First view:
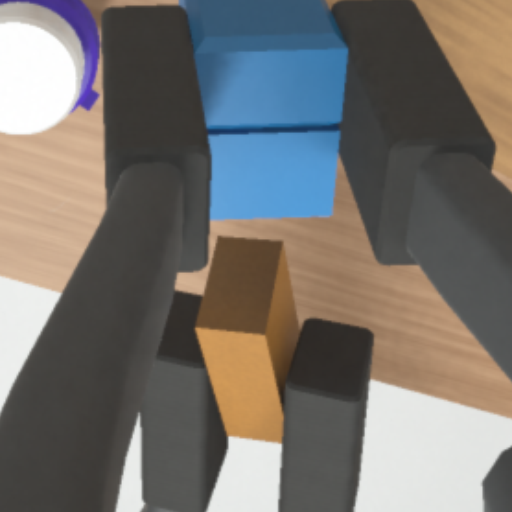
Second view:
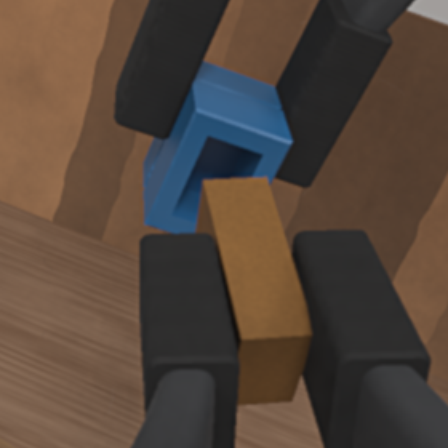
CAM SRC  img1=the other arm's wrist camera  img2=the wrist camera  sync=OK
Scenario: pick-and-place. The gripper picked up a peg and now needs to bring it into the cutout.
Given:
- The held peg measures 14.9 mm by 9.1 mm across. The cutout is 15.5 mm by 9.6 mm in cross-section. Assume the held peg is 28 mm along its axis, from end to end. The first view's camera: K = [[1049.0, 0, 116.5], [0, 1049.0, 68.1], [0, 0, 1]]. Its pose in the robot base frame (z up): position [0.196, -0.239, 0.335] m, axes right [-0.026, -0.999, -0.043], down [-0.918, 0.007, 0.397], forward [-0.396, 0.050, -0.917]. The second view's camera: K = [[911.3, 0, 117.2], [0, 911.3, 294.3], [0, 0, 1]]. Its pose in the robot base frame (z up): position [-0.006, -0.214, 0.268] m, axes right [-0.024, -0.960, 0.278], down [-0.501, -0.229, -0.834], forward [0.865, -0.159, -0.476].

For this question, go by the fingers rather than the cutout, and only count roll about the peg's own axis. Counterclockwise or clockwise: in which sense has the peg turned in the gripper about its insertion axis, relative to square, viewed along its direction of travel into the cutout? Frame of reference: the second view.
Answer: Clockwise

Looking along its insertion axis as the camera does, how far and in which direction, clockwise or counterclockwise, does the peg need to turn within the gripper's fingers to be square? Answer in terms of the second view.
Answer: It needs to turn 3° counterclockwise in the fingers.

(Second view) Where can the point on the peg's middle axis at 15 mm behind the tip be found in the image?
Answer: (248, 295)

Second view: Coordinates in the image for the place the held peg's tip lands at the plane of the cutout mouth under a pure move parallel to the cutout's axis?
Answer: (219, 165)

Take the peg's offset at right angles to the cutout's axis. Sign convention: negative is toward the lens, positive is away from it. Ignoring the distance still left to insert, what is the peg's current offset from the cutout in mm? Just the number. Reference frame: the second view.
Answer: -3.6

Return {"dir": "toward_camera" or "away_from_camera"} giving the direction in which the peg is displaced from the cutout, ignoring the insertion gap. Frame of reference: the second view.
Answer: {"dir": "toward_camera"}

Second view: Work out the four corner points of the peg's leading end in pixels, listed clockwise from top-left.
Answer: (203, 180), (266, 177), (250, 248), (192, 251)

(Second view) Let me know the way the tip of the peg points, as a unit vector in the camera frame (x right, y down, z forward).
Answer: [-0.11, -0.77, 0.63]

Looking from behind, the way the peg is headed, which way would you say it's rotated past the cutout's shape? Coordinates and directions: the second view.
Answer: Counterclockwise.

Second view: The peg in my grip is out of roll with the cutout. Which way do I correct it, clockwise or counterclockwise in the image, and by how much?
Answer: Clockwise, by 18°.

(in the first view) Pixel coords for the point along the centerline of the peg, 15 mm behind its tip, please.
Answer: (255, 346)

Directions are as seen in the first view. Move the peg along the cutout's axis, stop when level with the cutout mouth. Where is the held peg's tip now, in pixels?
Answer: (244, 183)

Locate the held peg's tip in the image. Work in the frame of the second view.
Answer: (228, 216)

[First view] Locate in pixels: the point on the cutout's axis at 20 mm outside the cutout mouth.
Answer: (243, 288)

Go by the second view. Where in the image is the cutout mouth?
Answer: (216, 185)

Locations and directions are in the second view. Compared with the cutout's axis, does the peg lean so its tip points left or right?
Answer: Left

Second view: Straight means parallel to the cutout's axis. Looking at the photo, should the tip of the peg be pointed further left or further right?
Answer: It should be pointed further right.

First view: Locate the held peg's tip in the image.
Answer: (240, 283)

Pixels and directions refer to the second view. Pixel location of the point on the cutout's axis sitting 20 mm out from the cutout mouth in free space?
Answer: (226, 251)

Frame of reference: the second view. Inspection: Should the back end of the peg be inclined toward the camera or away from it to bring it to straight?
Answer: The back end should be inclined 17° toward the camera.

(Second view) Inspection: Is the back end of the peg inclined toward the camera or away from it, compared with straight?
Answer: The back end is inclined 17° away from the camera.

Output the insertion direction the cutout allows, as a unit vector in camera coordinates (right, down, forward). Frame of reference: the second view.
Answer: [0.01, -0.58, 0.82]

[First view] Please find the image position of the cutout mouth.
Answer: (249, 166)
